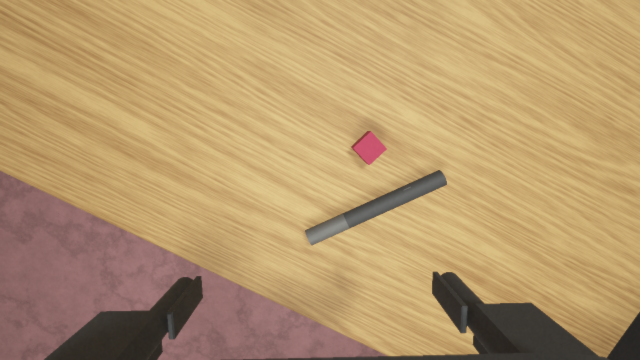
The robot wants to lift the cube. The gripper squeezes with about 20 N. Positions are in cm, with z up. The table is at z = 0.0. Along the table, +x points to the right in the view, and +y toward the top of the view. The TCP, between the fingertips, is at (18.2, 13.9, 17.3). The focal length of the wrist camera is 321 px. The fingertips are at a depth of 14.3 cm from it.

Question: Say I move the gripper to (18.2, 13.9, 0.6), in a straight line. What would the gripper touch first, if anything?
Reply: The marker
